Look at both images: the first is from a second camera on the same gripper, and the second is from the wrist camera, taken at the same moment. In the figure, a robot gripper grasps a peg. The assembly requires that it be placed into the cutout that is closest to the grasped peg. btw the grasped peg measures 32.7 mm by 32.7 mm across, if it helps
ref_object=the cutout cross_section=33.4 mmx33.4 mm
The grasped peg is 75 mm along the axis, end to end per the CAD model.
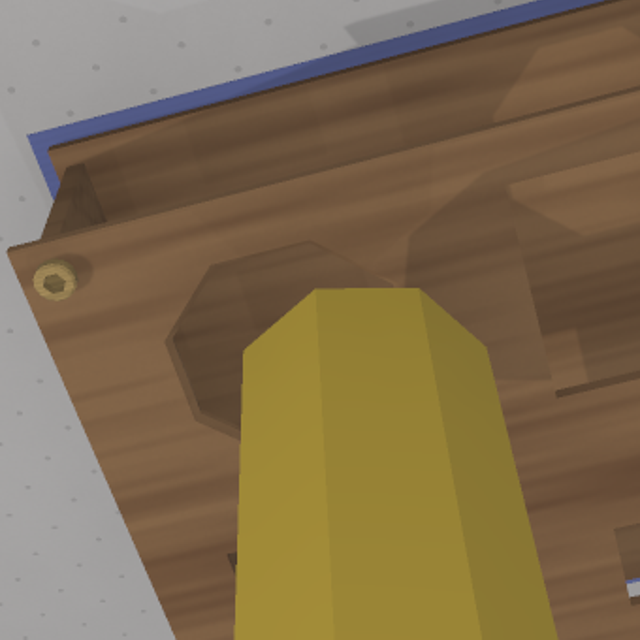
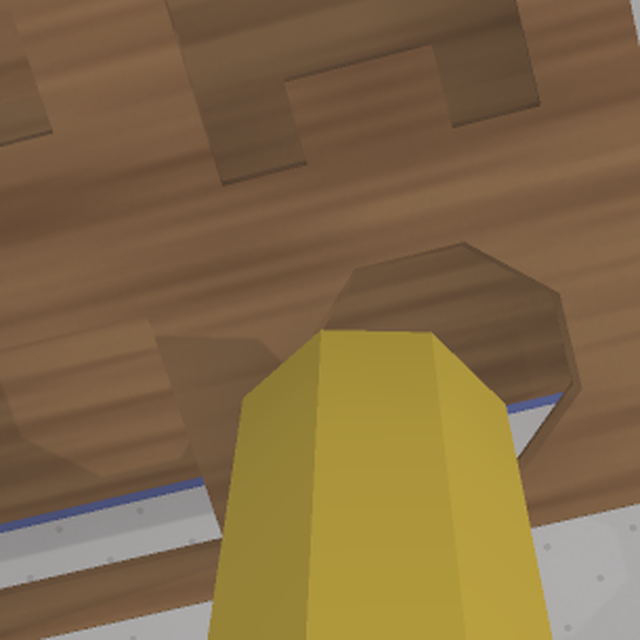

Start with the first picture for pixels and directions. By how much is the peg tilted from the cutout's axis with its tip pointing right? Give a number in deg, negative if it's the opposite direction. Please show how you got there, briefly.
Tip at [364, 389]
30 mm back along its center line: [379, 543]
If it were straight, that would be at [374, 537]
The difference has a component of 5.4 px right
At about 8.55 px/mm, that's 5.4 / 8.55 = 0.6 mm
Its tail end leans asin(0.6 / 30) = 1° that way, so its tip points left
So: -1
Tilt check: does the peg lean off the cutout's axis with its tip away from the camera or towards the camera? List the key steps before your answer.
If it were straight, the peg would be seen about 35° from end-on
It's seen about 36° from end-on
Its tail end leans 36 - 35 = 1° away from the camera, so its tip points towards the camera
So: Towards
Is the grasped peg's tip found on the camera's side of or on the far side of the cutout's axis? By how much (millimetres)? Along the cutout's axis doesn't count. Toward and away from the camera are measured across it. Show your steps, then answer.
The first picture: tip at [364, 389], cutout at [294, 353]
The second picture: tip at [372, 449], cutout at [441, 372]
Let g be the gap along the axis, d the offset away from the first picture's camera, and s the offset to the right in the first picture
s ≈ 9.7 mm
In the first picture it looks 4.8 mm out along the axis: 0.55 g + 0.84 d - 0.04 s = 4.8
In the second picture it looks 8.3 mm out along the axis: 0.48 g - 0.87 d - 0.13 s = 8.3
Solving: g = 14.2 mm, d = -3.1 mm
So: 3.1 mm to the camera's side
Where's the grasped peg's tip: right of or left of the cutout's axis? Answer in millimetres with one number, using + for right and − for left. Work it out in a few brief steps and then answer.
Tip at [364, 389], cutout at [294, 353]
Gap along the axis ≈ 14.2 mm
Pushed straight in, it lands at [360, 333]
Its miss has a component of 66.1 px right
Scale that way ≈ 6.83 px/mm
Offset = 66.1 / 6.83 = 9.7 mm
So: 9.7
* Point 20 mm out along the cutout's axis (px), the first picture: [293, 436]
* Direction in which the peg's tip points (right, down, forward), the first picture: [-0.05, -0.47, 0.88]
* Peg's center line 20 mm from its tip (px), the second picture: [374, 538]
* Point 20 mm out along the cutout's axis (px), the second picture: [453, 451]
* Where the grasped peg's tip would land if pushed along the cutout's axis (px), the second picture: [369, 394]
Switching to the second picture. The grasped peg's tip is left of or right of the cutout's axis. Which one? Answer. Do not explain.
Left
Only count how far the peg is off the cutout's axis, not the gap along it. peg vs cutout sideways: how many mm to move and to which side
9.9 mm, right
